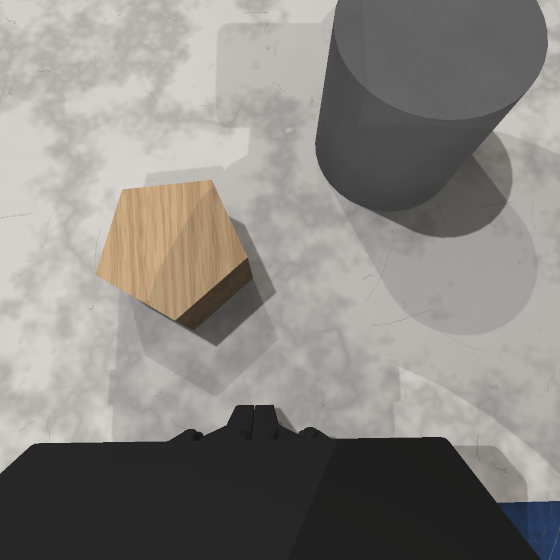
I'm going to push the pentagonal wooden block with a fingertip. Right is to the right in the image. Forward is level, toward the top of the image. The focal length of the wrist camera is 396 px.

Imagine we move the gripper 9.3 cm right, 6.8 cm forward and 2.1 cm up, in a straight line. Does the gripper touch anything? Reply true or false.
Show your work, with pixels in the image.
Path of the gripper's tip: (255, 424) to (491, 247)
Height above the table: 0.5 cm to 2.6 cm
Nothing is in the way.
Answer: false
